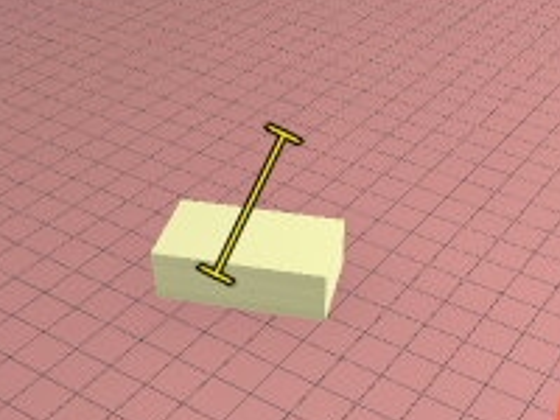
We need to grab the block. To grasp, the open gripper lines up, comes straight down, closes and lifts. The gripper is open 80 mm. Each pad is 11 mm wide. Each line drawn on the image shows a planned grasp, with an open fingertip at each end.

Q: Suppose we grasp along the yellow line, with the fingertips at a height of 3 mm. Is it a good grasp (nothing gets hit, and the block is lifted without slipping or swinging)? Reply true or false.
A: false
